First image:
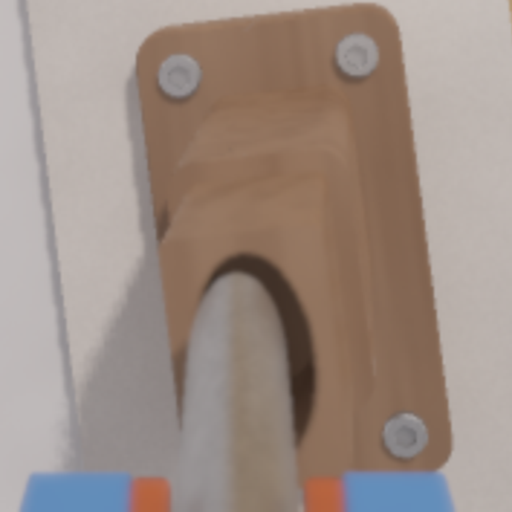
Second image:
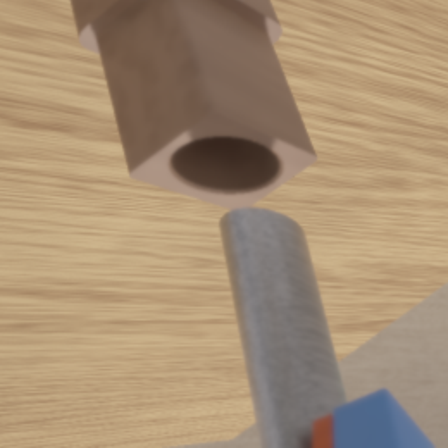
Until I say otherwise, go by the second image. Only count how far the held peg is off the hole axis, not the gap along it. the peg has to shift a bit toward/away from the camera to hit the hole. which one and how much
toward, 1.7 mm

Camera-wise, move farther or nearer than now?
Nearer

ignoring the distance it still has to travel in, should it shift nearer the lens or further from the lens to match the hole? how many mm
nearer the lens, 1.7 mm

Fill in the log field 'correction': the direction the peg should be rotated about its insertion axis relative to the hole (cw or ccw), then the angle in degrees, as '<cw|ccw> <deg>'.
ccw 7

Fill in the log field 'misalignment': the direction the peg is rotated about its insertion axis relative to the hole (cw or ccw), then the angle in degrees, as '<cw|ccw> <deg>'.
cw 7

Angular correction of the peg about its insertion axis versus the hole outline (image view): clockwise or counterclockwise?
counterclockwise

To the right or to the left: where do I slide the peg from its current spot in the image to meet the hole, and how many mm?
To the left, 1.5 mm

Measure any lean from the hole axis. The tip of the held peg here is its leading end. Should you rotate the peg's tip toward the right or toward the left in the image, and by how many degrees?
Toward the left, 6°

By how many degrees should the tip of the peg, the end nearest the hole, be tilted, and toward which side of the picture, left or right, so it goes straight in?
6° to the left

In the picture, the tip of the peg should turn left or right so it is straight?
left
